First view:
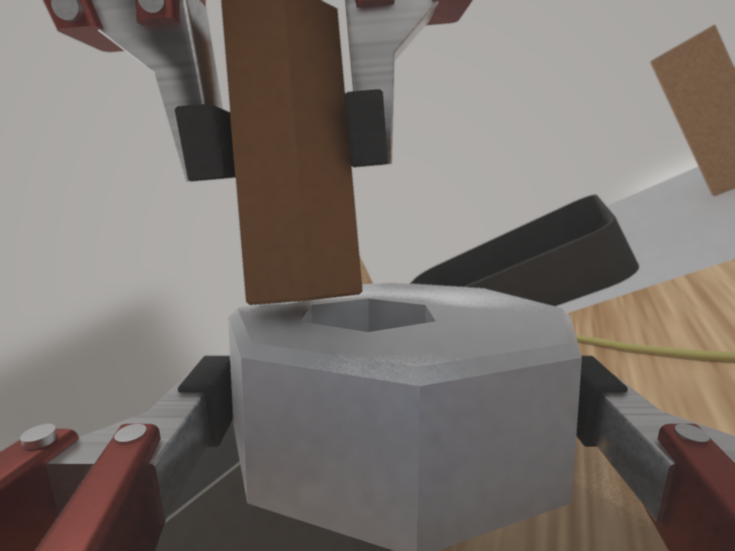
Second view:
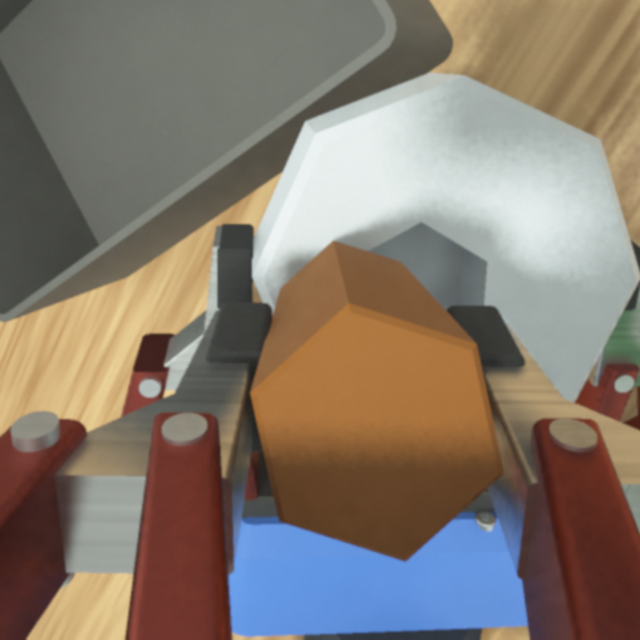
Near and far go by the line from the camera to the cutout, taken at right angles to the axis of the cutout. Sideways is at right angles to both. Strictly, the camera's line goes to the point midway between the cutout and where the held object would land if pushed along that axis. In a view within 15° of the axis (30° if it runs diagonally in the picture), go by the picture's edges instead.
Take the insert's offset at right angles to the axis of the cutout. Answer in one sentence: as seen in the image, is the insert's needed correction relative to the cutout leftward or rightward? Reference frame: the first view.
Its needed correction is rightward.
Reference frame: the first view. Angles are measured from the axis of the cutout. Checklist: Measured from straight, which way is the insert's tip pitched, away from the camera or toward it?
The tip is pitched 9.3° toward the camera.
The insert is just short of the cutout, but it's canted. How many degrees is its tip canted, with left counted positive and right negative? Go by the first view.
-4.3°
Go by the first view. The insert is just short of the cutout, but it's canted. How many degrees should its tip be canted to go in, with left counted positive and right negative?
+4.3°
